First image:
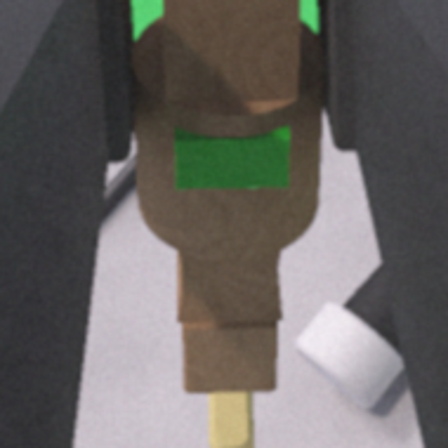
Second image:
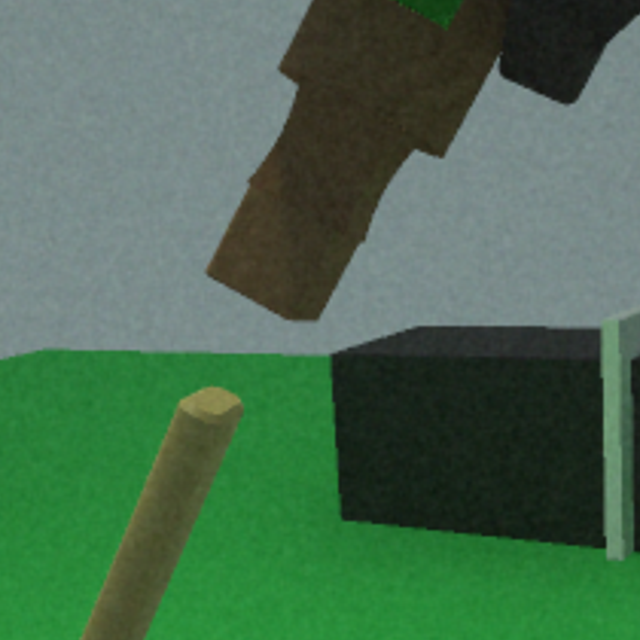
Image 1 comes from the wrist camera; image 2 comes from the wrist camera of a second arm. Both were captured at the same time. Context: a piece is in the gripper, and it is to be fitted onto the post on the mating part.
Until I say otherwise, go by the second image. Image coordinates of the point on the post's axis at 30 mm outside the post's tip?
[338, 112]

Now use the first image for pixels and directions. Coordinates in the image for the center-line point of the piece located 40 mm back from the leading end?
[228, 19]

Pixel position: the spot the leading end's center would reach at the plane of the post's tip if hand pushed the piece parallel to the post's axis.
[231, 400]

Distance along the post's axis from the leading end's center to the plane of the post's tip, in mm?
10.9 mm

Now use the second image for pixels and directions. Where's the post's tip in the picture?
[215, 399]

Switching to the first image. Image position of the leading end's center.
[227, 342]

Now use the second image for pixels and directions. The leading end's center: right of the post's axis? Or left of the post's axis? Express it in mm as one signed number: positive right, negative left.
+0.4

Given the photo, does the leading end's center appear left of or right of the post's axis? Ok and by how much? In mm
Right, 0.4 mm

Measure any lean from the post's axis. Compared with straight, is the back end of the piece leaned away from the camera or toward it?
Away from the camera

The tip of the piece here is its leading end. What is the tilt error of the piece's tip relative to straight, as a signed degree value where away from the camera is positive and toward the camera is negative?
-9°

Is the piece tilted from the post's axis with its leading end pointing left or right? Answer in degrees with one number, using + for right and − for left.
-5

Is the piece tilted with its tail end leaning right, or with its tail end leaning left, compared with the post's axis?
Right

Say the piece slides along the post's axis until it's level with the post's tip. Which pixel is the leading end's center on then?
[220, 397]

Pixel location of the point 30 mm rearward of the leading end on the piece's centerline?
[414, 12]

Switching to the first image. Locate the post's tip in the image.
[230, 411]

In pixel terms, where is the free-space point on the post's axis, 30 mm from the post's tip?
[219, 237]

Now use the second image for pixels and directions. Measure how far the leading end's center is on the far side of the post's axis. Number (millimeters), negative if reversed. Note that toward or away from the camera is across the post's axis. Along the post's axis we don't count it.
+1.3

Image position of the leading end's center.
[262, 299]

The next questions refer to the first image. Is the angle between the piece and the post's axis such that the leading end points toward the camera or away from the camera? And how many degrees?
Toward, 10 degrees

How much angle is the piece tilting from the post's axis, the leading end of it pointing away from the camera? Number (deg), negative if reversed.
-10
